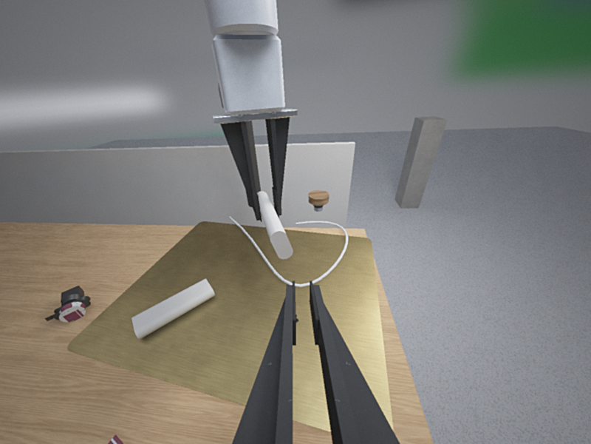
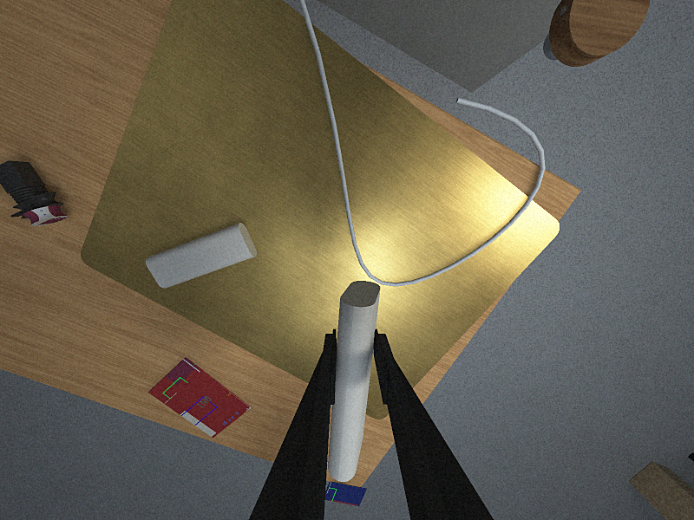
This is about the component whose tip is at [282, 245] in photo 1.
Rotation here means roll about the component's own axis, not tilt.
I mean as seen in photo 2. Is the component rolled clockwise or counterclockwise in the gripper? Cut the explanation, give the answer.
clockwise
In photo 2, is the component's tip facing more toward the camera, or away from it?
away
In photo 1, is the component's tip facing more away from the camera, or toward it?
toward
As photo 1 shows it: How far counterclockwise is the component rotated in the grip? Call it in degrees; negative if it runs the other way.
+15
